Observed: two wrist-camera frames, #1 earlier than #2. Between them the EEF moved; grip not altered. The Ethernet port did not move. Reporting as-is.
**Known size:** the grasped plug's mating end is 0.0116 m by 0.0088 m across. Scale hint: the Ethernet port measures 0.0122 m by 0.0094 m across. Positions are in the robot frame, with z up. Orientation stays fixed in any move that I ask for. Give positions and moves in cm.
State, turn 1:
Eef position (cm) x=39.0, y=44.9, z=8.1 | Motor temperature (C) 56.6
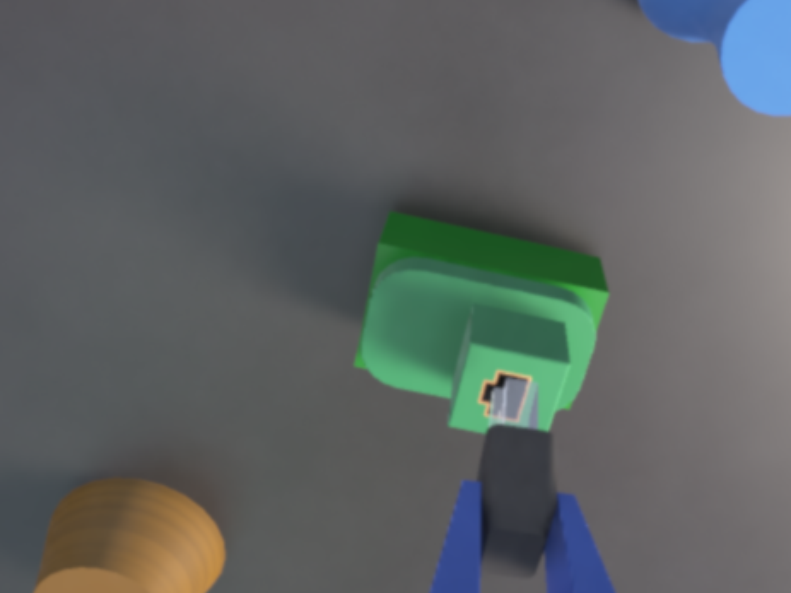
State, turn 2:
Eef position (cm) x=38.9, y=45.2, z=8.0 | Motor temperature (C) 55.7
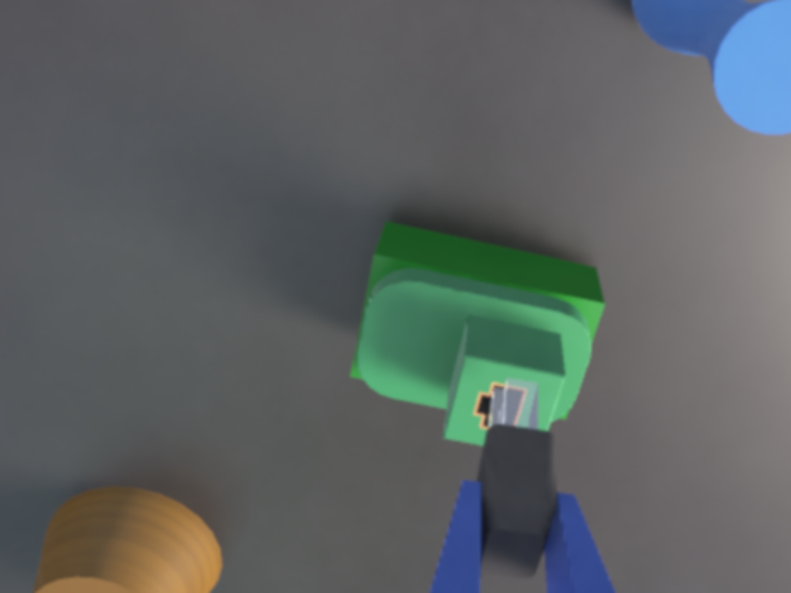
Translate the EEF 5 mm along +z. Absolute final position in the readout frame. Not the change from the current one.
x=38.9, y=45.2, z=8.5
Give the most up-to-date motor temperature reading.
55.7 C
